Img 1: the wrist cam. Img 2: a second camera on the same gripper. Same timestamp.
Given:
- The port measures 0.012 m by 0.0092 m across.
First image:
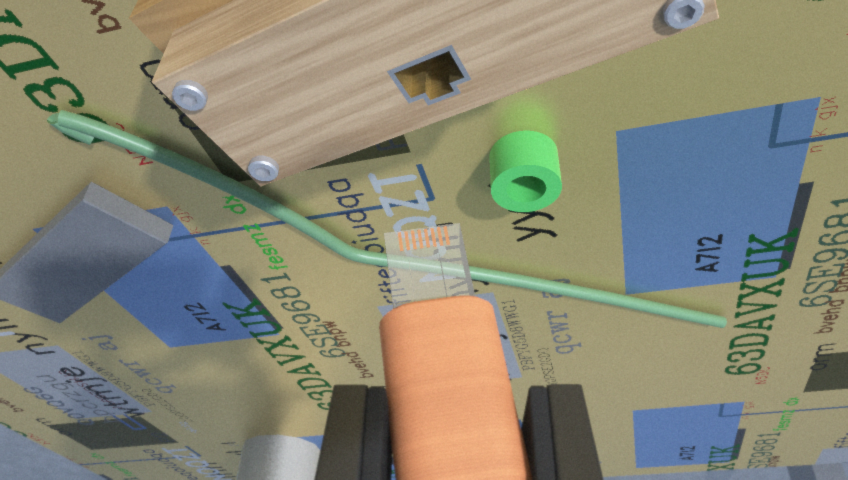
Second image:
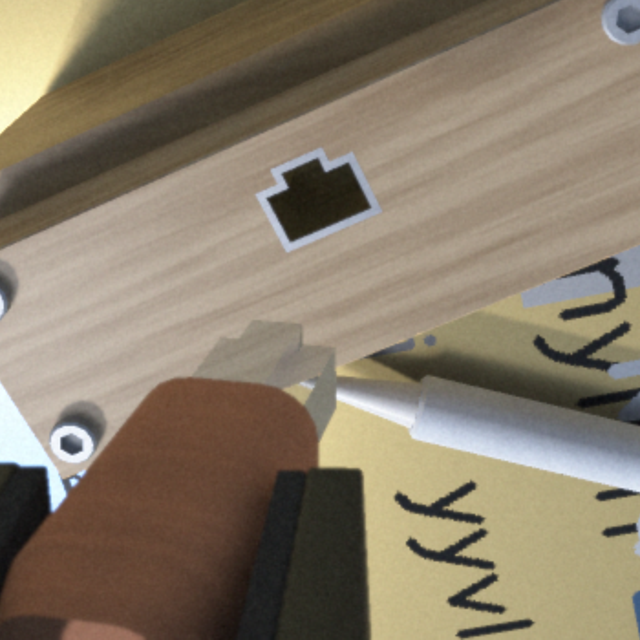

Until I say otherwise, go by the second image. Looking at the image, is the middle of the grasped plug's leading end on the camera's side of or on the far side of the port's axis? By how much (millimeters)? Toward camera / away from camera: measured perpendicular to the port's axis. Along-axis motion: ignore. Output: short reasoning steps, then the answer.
The second image: leading end at (279, 371), port at (319, 202)
The first image: leading end at (422, 239), port at (429, 75)
Let g be the gap along the axis, d the offset away from the second image's camera, and s the offset to the right in the second image
s ≈ 0.4 mm
In the second image it looks 17.1 mm out along the axis: 0.36 g + 0.93 d = 17.1
In the first image it looks 24.9 mm out along the axis: 0.62 g - 0.77 d - 0.15 s = 24.9
Solving: g = 42.6 mm, d = 1.9 mm
=> far side, 1.9 mm
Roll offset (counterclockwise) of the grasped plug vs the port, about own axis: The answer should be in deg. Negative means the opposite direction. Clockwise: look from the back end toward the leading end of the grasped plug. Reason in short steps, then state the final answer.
Across its leading end, its midline runs from (223, 366) to (336, 376)
Matched to the port, that would run from (229, 388) to (330, 353)
So it's rolled about 25° clockwise
=> -25
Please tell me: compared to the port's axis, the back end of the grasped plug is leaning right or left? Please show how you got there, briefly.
Leading end at (279, 371)
30 mm back along its center line: (168, 551)
If it were straight, that would be at (231, 561)
The difference has a component of 63.6 px left
At about 13.2 px/mm, that's 63.6 / 13.2 = 4.8 mm
Its back end leans asin(4.8 / 30) = 9° that way, so its leading end points right
=> left
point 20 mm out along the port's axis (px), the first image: (426, 147)
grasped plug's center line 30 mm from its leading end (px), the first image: (453, 423)
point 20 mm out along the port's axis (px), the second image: (303, 264)
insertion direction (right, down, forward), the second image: [0.02, -0.35, 0.94]
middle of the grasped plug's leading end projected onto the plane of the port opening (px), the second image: (319, 216)
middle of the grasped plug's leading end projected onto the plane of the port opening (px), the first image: (429, 67)
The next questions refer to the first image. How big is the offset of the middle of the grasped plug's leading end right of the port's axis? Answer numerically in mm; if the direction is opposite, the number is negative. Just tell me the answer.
-0.1
